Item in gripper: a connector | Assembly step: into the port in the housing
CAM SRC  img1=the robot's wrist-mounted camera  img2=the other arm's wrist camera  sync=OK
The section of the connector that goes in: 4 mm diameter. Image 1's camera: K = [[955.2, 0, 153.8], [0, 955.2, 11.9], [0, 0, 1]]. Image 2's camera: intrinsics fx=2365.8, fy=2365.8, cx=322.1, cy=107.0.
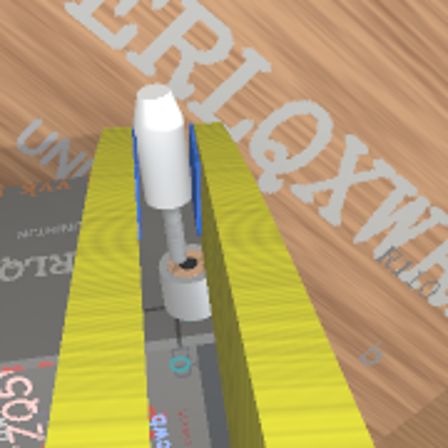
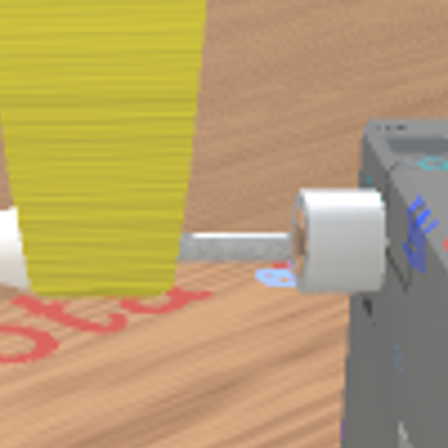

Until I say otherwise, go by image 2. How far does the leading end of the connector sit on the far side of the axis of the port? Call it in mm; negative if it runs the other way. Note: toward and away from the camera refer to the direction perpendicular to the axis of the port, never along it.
-2.0
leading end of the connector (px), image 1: (178, 260)
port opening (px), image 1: (188, 263)
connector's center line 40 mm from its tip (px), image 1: (156, 108)
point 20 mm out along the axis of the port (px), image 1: (177, 191)
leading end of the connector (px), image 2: (292, 246)
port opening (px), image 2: (300, 242)
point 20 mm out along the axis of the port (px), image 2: (155, 242)
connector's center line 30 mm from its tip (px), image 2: (73, 247)
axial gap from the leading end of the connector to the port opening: 1.4 mm
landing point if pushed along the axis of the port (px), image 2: (302, 246)
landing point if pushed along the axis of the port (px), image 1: (179, 265)
